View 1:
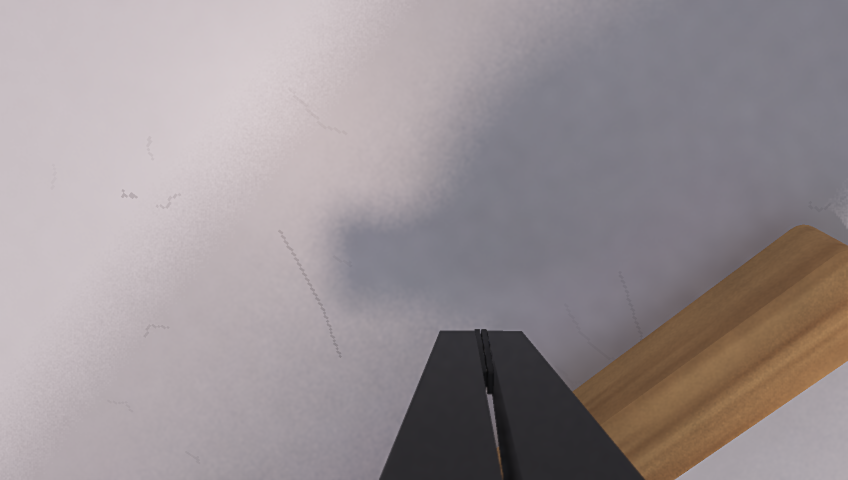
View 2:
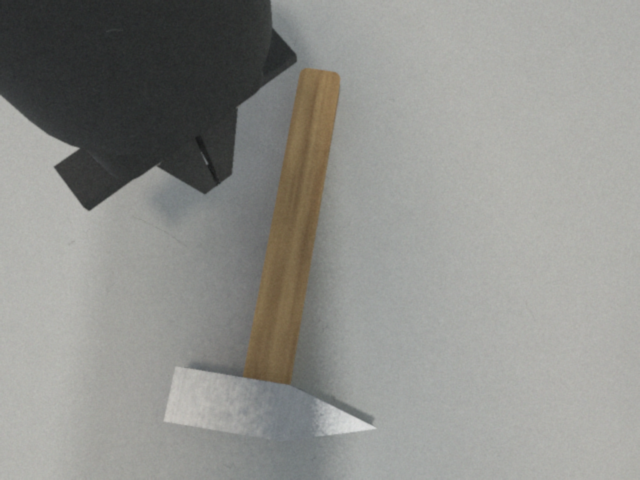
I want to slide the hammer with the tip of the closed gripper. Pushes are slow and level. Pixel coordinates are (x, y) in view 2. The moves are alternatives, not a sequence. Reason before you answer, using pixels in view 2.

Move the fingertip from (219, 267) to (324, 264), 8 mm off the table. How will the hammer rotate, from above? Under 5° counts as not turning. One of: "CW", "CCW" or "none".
Center of mass: (259, 385)
Looking along the push, its line passes 54 mm left of the center of mass.
Pushing on the left turns it clockwise.
Answer: CW

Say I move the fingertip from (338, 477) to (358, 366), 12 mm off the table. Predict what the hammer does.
Center of mass: (259, 385)
Looking along the push, its line passes 41 mm right of the center of mass.
Pushing on the right turns it counterclockwise.
Answer: It slides, and turns counterclockwise by about 30° (seen from above).

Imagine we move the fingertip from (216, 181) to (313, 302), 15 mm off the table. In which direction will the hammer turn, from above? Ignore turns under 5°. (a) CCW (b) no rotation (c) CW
Center of mass: (259, 385)
Looking along the push, its line passes 41 mm left of the center of mass.
Pushing on the left turns it clockwise.
Answer: c
